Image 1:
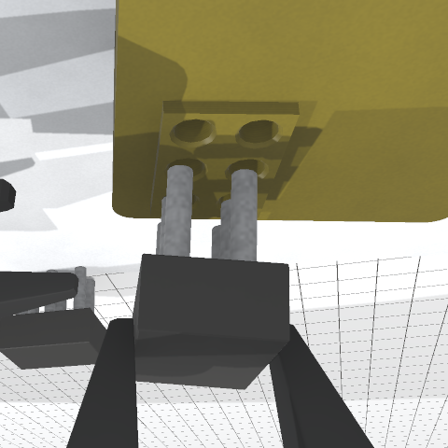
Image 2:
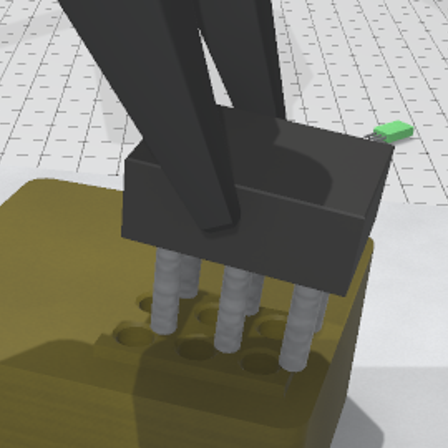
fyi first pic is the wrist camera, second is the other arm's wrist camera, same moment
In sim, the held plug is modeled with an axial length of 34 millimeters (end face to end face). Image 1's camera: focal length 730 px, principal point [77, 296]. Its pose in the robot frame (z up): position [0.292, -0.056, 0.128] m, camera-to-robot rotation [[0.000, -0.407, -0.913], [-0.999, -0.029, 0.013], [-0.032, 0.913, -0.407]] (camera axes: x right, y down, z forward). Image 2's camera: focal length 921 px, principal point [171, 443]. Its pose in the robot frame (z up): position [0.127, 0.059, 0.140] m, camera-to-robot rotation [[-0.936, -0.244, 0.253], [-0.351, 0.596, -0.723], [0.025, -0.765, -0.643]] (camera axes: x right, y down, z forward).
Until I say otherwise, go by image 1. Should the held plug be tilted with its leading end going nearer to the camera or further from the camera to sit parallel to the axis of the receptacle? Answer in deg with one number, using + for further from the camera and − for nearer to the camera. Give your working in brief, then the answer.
If it were straight, the held plug would be seen about 59° from end-on
It's seen about 63° from end-on
Its rear end leans 63 - 59 = 4° further from the camera, so its leading end points nearer to the camera
Answer: 4
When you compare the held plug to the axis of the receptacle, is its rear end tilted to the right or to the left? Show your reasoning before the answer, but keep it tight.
Leading end at [203, 202]
30 mm back along its center line: [198, 343]
If it were straight, that would be at [209, 340]
The difference has a component of 10.8 px to the left
At about 5.37 px/mm, that's 10.8 / 5.37 = 2.0 mm
Its rear end leans asin(2.0 / 30) = 4° that way, so its leading end points to the right
Answer: Left
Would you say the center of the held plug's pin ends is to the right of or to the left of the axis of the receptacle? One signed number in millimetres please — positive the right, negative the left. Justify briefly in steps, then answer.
Leading end at [203, 202], receptacle at [216, 171]
Gap along the axis ≈ 3.5 mm
Pushed straight in, it lands at [202, 187]
Its miss has a component of 14.4 px to the left
Scale that way ≈ 5.03 px/mm
Offset = 14.4 / 5.03 = 2.9 mm
Answer: -2.9
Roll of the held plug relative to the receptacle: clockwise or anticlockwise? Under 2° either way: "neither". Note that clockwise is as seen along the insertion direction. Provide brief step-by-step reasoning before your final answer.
Across its leading end, its midline runs from [165, 200] to [241, 205]
Matched to the receptacle, that would run from [165, 200] to [241, 204]
So it's rolled about 0°
Answer: neither
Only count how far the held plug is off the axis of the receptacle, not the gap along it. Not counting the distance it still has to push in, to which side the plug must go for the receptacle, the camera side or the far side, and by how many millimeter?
To the camera side, 5.7 mm.
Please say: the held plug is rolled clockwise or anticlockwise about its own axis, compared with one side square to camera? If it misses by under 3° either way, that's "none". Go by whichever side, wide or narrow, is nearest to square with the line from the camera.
Clockwise
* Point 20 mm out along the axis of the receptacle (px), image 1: [221, 261]
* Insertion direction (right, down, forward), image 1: [0.03, -0.91, 0.41]
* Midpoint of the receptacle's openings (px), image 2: [206, 330]
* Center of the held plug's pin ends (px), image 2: [236, 325]
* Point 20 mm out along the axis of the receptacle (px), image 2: [212, 232]
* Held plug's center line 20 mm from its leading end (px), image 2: [252, 229]
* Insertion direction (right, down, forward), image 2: [-0.03, 0.77, 0.64]
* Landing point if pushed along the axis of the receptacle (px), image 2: [235, 342]
